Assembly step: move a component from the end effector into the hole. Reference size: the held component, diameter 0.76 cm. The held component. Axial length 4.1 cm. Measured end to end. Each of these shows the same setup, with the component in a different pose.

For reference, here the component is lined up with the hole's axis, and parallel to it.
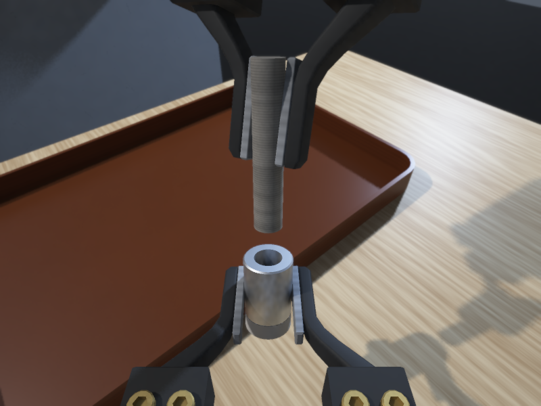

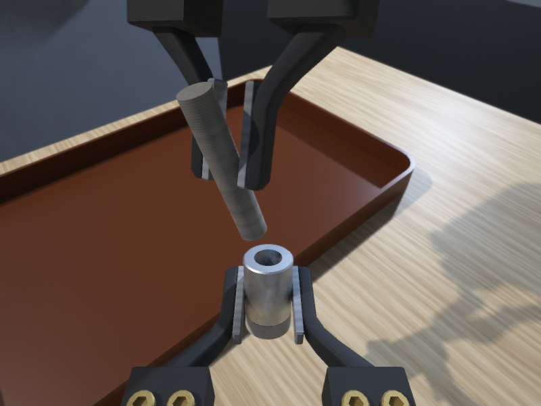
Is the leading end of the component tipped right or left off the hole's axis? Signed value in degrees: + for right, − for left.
15

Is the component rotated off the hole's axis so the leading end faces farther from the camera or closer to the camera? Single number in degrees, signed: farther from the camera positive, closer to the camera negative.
15

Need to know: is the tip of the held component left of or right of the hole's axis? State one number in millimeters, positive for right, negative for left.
-3.9

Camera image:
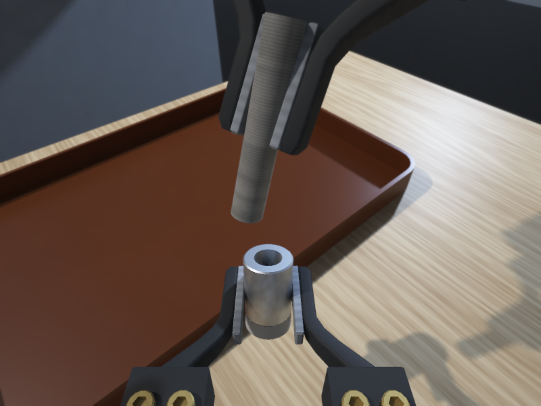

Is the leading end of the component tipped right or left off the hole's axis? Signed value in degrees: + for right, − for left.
-11

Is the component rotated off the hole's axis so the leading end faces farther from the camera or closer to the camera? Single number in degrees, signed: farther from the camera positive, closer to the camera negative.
2

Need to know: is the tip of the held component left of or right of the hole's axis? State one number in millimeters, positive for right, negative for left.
-5.3

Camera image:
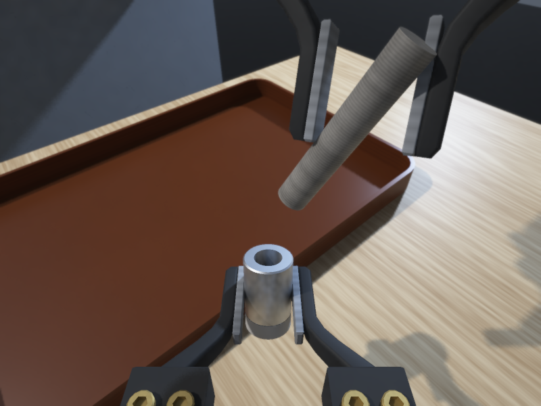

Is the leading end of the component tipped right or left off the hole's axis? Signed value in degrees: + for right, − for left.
-28

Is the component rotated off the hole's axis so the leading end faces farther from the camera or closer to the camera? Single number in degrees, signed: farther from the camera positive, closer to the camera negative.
20

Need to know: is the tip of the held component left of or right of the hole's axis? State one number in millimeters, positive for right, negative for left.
5.9
